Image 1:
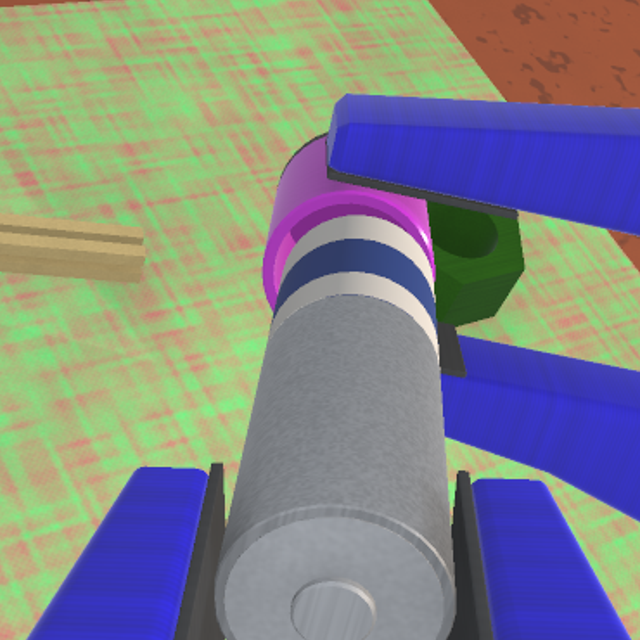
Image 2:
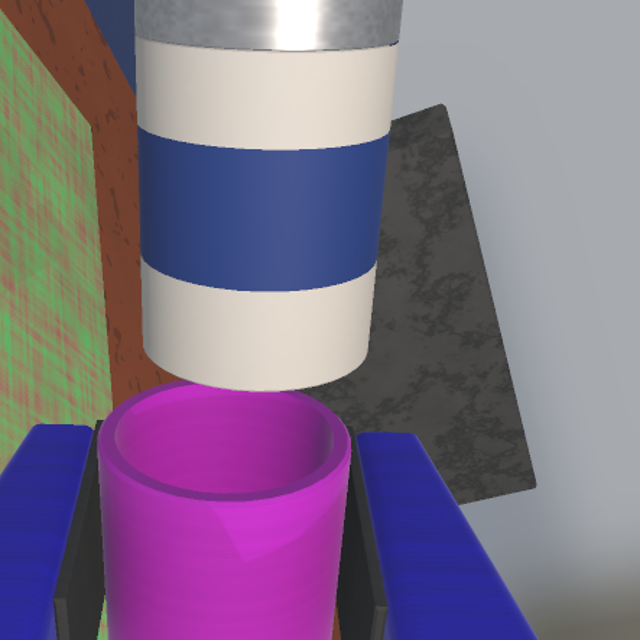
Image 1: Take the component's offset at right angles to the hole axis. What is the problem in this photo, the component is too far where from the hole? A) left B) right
B
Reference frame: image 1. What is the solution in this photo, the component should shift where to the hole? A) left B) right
A
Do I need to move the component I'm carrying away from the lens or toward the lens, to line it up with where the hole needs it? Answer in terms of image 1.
I need to move it away from the lens.
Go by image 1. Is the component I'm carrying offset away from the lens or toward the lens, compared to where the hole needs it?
It's offset toward the lens.
